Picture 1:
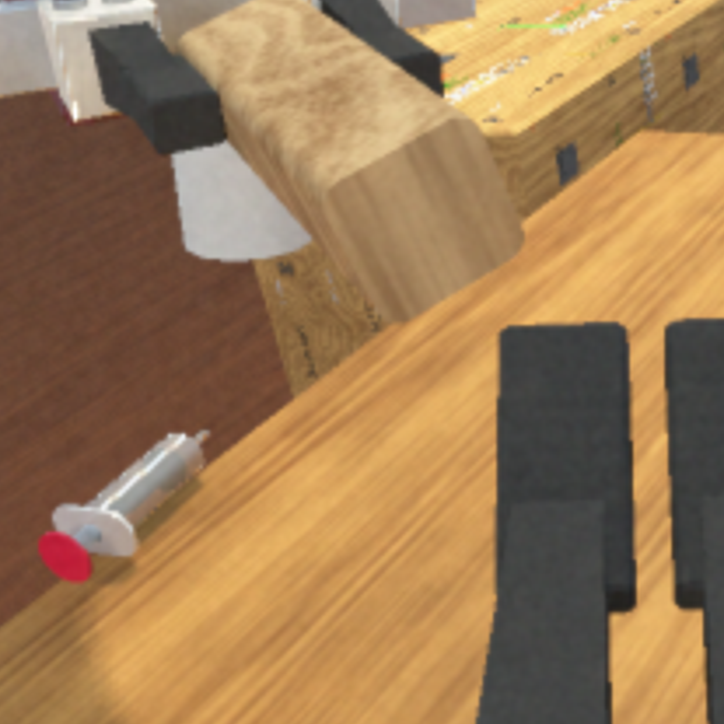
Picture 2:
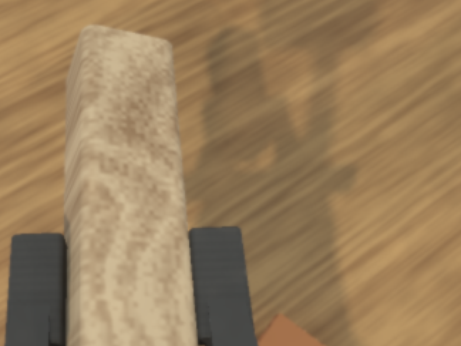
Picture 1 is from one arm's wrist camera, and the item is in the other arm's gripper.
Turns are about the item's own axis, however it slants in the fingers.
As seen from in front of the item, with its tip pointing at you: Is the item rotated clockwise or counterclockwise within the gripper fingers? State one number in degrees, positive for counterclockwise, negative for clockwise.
+18.3
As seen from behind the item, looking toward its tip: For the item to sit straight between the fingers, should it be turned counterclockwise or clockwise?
Counterclockwise
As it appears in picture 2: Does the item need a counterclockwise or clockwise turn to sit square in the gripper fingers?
Counterclockwise
